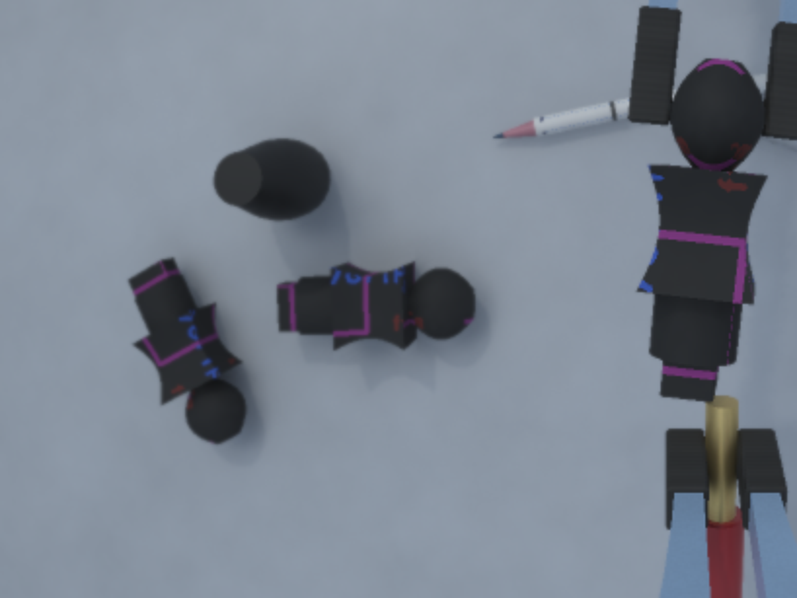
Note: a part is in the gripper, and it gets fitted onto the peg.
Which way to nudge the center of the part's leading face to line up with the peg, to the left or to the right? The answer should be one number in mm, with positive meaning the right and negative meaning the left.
8
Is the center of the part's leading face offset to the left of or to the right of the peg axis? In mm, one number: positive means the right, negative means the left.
-8
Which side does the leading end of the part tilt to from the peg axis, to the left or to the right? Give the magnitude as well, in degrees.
Left, 5°
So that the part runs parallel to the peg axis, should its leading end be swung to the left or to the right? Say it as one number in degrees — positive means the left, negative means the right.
-5
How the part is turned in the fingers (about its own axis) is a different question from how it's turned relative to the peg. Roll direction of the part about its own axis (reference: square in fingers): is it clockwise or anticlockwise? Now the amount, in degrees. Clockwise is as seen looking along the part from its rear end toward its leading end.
Clockwise, 6°
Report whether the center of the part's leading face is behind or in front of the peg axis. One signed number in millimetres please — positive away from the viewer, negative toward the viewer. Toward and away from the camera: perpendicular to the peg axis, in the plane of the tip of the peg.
3
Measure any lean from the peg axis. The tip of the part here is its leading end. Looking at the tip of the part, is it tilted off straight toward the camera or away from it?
Away
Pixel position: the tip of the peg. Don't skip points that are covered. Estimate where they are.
(722, 401)
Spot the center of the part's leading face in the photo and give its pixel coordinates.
(689, 389)
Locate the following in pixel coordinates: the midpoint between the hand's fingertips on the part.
(715, 130)
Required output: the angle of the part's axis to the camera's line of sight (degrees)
75°
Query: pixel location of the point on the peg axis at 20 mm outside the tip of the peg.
(723, 316)
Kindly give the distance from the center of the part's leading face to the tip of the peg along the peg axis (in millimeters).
2 mm
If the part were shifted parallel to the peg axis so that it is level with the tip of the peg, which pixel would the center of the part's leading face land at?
(689, 398)
